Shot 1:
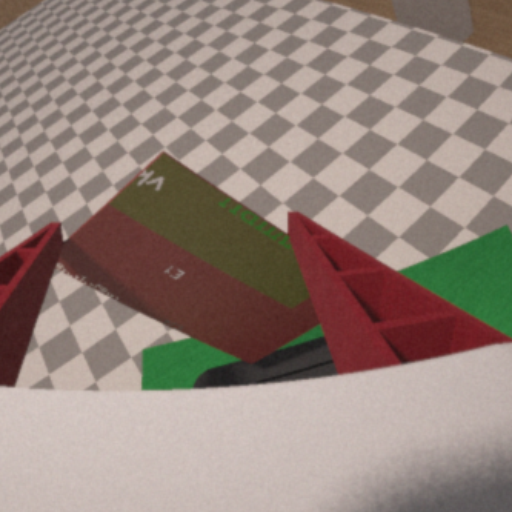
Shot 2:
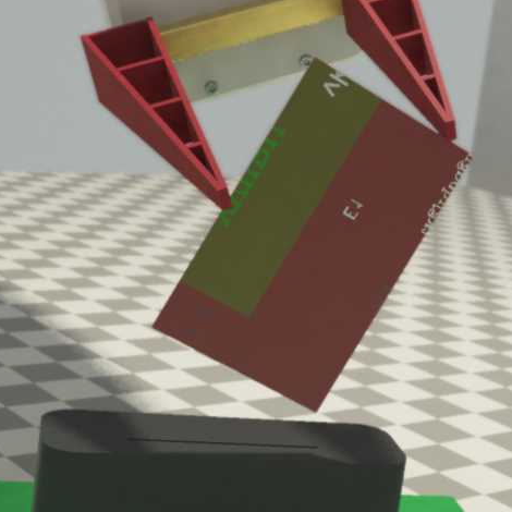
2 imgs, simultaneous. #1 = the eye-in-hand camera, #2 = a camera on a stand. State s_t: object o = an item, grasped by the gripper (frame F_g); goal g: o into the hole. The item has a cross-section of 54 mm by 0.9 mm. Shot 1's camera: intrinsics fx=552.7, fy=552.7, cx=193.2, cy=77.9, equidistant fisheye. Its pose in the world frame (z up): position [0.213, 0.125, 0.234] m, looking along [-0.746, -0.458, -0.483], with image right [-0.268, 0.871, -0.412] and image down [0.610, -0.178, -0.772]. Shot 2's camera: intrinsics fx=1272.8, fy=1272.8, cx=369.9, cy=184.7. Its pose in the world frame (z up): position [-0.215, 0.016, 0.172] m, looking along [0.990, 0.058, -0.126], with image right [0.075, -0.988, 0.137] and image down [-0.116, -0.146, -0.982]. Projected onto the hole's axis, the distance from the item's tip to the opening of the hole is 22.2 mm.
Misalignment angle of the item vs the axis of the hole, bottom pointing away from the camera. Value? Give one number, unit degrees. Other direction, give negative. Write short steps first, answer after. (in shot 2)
If it were straight, the item would be seen about 74° from end-on
It's seen about 78° from end-on
Its top leans 78 - 74 = 4° away from the camera, so its bottom points towards the camera
=> -4
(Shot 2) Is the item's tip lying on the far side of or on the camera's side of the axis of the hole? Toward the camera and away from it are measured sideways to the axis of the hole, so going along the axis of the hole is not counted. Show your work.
Shot 2: bottom at (235,370), hole at (224,443)
Shot 1: bottom at (309,329), hole at (326,362)
Let g be the gap along the axis, d the offset away from shot 2's camera, and s the offset to the right in shot 2
s ≈ 0.5 mm
In shot 2 it looks 20.0 mm out along the axis: 0.94 g + 0.33 d = 20.0
In shot 1 it looks 13.0 mm out along the axis: 0.48 g - 0.78 d + 0.39 s = 13.0
Solving: g = 22.2 mm, d = -2.7 mm
=> Camera's side
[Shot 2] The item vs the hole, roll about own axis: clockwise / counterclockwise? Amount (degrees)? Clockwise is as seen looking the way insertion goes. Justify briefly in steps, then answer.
Across its bottom, its midline runs from (155,329) to (312,410)
Matched to the hole, that would run from (155,329) to (312,410)
So it's rolled about 0°
=> 0°
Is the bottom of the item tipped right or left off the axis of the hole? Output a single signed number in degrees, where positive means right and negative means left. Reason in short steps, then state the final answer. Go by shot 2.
Bottom at (235,370)
50 mm back along its center line: (328,218)
If it were straight, that would be at (258,194)
The difference has a component of 73.1 px right
At about 3.63 px/mm, that's 73.1 / 3.63 = 20.1 mm
Its top leans asin(20.1 / 50) = 24° that way, so its bottom points left
=> -24
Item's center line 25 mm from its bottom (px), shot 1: (258,303)
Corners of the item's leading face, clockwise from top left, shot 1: (254,360), (369,290), (370,292), (254,362)
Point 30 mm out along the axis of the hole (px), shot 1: (304,326)
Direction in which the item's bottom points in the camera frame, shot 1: [0.75, 0.57, 0.34]
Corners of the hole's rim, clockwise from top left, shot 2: (130,438), (314,446), (315,448), (131,440)
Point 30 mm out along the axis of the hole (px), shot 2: (237,340)
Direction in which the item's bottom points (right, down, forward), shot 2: [-0.52, 0.85, 0.03]
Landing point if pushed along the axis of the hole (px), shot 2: (225,446)
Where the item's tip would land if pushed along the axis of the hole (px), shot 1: (325,356)
